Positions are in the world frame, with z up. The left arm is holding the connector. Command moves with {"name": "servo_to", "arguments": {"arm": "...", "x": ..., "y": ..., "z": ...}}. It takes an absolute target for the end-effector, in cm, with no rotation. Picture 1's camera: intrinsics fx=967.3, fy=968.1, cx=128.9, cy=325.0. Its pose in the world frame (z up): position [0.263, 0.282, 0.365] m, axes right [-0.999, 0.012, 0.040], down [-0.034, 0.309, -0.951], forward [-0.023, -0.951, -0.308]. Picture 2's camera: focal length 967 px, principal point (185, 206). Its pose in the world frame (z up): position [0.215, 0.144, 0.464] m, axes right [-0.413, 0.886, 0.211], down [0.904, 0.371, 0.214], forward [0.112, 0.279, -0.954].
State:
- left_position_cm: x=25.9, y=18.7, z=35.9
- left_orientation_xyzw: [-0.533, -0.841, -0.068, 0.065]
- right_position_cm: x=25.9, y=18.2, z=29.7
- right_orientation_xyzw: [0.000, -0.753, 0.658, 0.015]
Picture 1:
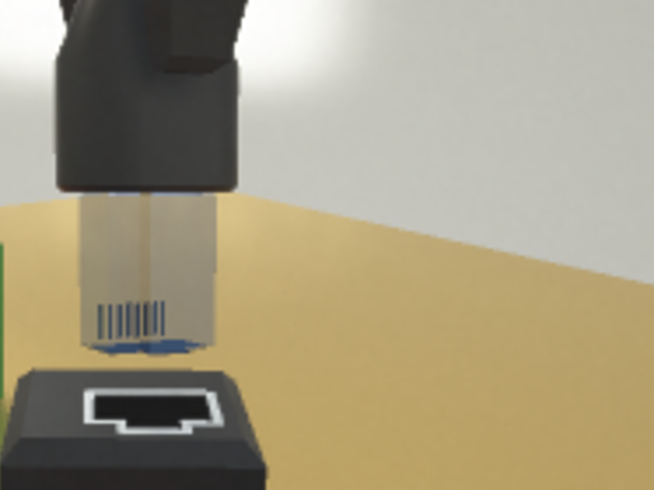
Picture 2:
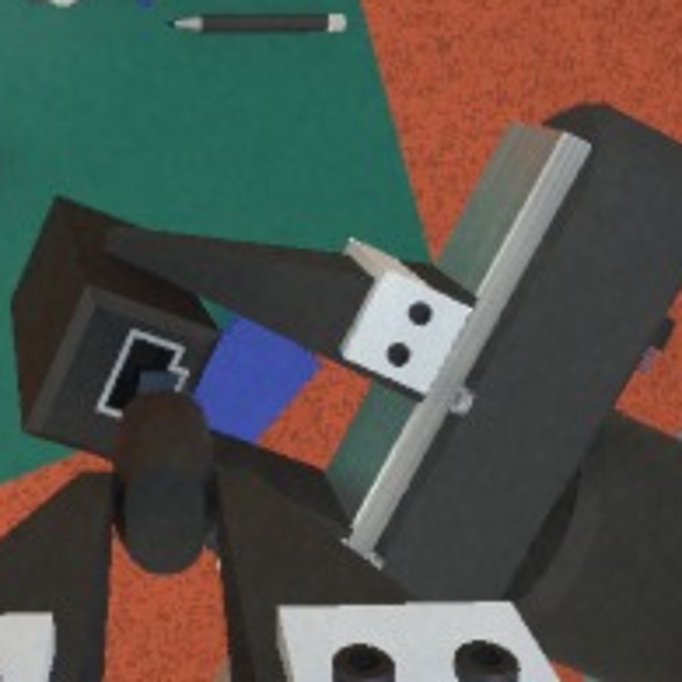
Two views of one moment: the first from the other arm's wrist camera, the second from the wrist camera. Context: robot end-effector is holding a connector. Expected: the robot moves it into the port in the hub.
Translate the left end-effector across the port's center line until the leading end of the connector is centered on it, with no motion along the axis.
{"name": "servo_to", "arguments": {"arm": "left", "x": 25.8, "y": 18.4, "z": 35.9}}
